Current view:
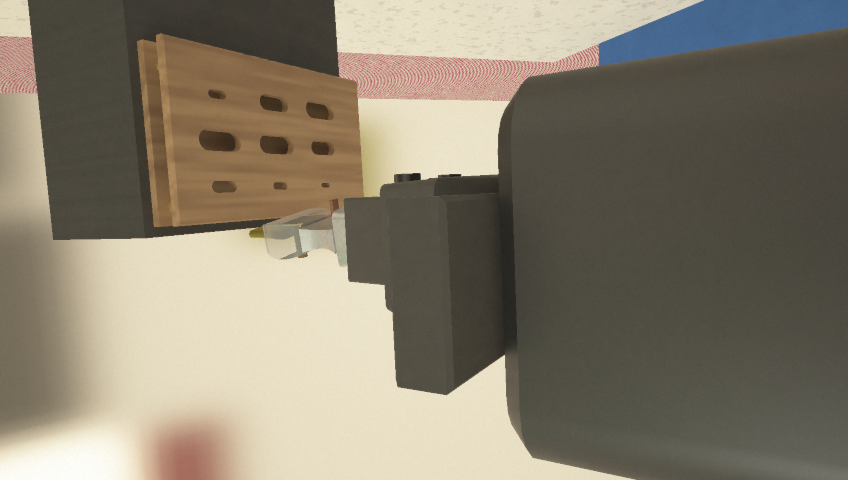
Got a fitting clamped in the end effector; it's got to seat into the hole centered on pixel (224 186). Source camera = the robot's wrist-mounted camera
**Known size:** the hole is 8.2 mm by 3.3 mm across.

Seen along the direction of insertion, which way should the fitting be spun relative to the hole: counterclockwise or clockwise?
It should be spun clockwise.

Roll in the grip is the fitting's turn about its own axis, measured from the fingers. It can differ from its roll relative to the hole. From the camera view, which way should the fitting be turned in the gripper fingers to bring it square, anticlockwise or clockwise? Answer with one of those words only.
clockwise

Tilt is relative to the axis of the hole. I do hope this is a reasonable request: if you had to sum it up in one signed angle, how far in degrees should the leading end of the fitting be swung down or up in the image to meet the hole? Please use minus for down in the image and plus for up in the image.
-1.9°

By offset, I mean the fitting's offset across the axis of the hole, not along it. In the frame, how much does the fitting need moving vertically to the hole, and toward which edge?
12.5 mm, toward the top edge

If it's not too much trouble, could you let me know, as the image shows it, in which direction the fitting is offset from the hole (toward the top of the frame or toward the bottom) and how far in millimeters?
Toward the bottom of the frame, 12.5 mm

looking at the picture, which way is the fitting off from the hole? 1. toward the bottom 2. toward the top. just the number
1

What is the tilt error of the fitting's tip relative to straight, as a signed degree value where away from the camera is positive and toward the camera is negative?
-3.6°

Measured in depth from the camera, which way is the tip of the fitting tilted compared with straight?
Toward the camera

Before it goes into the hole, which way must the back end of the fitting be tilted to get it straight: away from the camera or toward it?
The back end must be tilted 3.6° toward the camera.
